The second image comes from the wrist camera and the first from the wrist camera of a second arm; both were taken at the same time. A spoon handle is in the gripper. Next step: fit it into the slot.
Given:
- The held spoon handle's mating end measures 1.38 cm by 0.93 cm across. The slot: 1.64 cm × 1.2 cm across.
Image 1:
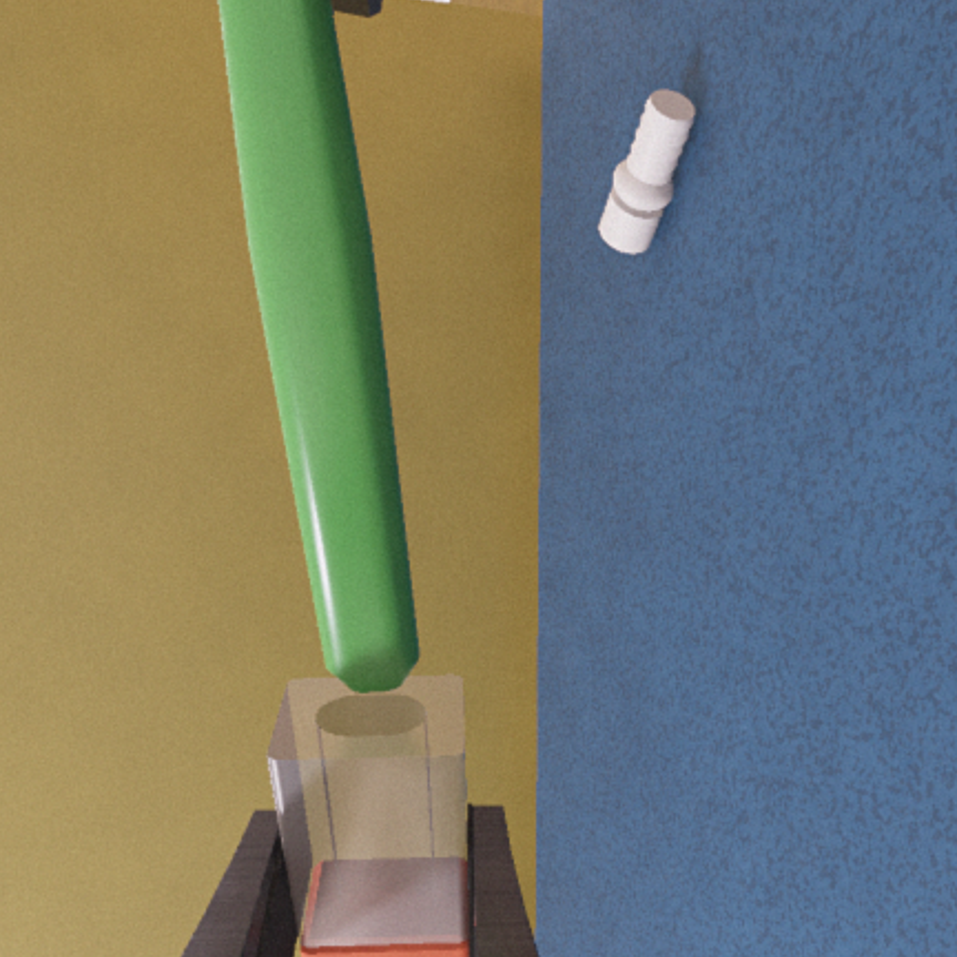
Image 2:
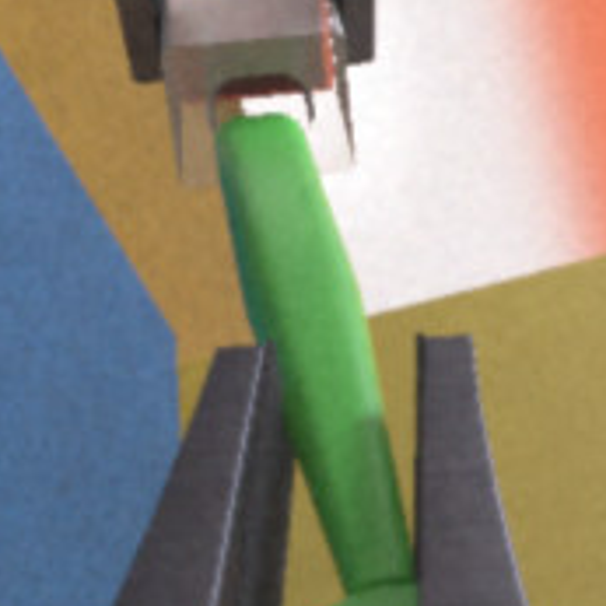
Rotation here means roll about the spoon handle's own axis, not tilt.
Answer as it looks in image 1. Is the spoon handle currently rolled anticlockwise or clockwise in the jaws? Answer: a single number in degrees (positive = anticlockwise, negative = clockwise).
0

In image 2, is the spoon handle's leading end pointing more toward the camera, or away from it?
Away
